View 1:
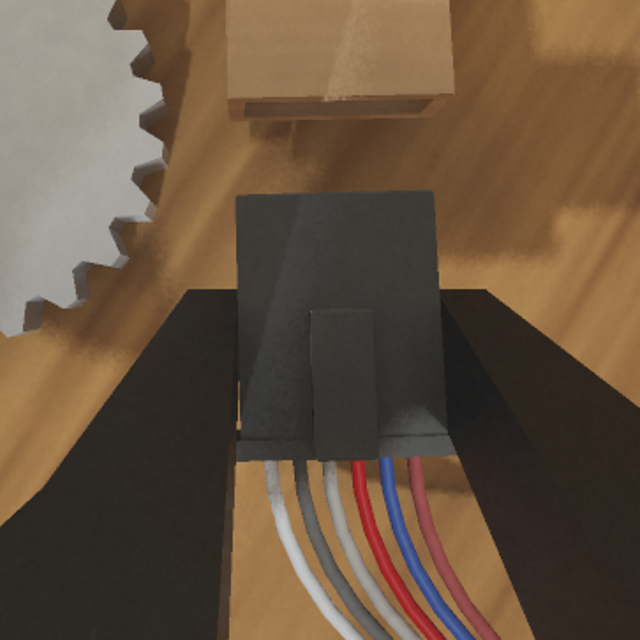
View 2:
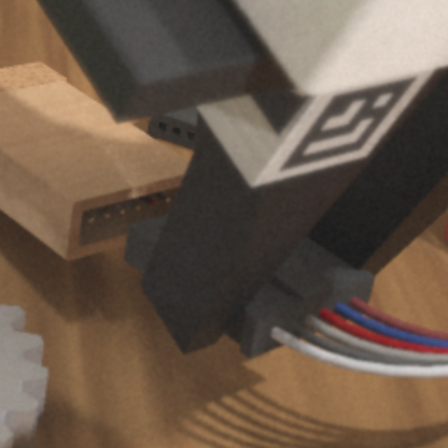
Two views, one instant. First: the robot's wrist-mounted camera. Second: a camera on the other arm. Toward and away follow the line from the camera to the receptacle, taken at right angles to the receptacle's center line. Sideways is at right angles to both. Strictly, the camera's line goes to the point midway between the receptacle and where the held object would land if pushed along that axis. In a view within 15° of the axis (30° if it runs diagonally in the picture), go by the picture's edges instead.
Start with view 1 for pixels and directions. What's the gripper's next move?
Shift the held connector 1 mm to the right and 4 mm away from the viewer. Then guide it straight in.
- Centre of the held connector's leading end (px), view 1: x=331, y=195
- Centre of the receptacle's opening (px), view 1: x=336, y=108
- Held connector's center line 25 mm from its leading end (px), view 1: x=340, y=430
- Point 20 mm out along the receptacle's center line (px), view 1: x=343, y=278
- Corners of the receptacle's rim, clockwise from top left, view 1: x=244, y=102, x=434, y=98, x=420, y=113, x=244, y=117
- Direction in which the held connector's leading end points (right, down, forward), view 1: [-0.03, -0.99, 0.11]
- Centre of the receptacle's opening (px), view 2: x=136, y=214
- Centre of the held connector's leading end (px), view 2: x=181, y=224
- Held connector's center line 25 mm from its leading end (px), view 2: x=302, y=308
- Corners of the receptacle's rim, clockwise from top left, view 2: x=82, y=211, x=193, y=182, x=187, y=217, x=77, y=247
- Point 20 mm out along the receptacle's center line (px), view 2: x=225, y=276
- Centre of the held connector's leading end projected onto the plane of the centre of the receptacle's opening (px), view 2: x=132, y=191
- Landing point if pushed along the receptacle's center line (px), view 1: x=327, y=98

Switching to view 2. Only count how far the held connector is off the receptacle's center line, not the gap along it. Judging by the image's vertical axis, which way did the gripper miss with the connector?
Up

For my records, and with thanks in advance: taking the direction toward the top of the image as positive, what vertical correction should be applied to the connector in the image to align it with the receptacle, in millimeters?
-2 mm
